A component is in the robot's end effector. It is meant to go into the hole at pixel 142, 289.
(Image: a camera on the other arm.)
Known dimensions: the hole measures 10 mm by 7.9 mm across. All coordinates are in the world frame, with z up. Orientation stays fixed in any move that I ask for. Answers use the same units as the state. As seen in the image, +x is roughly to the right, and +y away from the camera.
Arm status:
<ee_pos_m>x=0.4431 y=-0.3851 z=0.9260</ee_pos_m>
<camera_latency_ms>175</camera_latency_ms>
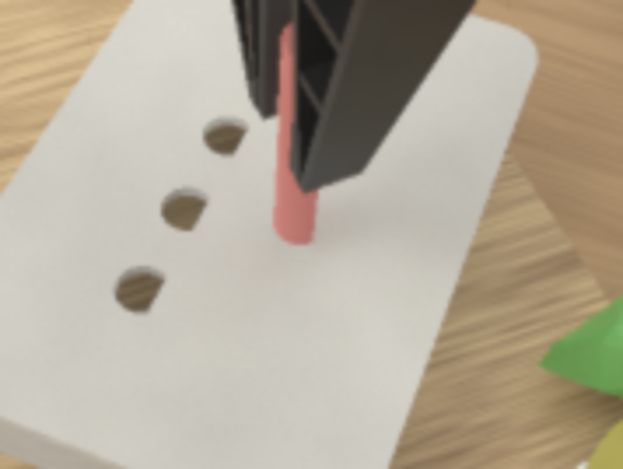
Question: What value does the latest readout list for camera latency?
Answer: 175 ms
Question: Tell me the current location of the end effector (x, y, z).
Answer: x=0.4431 y=-0.3851 z=0.9260
